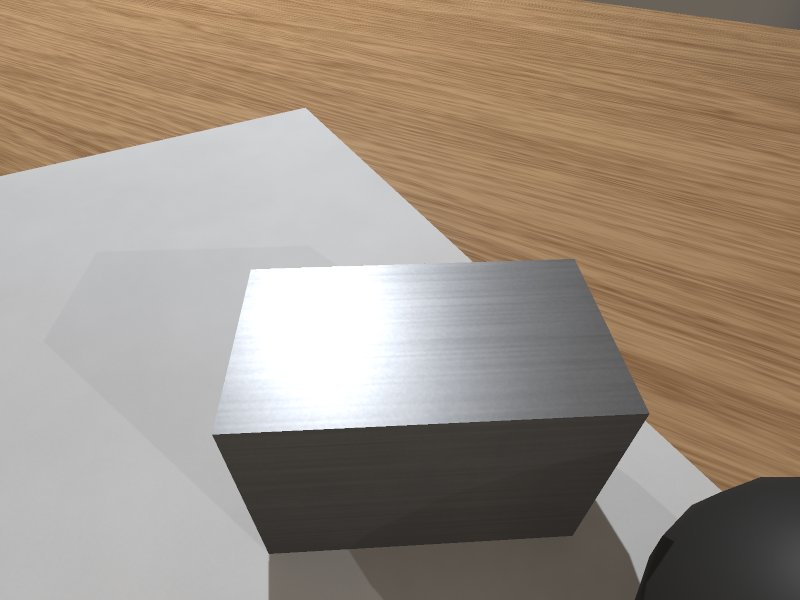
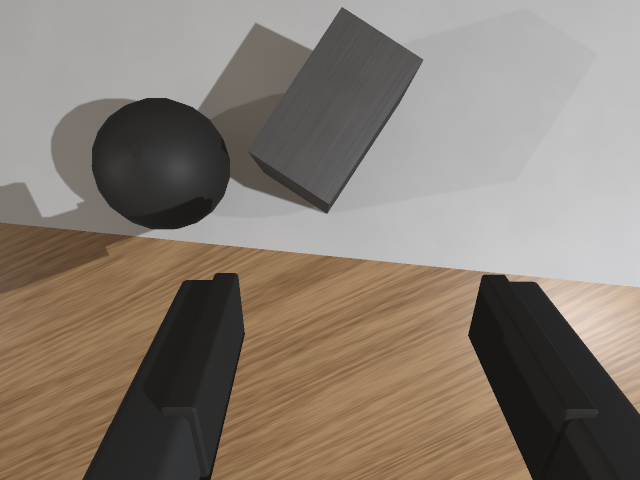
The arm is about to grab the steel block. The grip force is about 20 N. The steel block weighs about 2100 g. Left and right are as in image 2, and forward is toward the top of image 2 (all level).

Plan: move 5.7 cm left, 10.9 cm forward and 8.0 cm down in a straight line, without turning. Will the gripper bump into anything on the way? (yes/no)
no
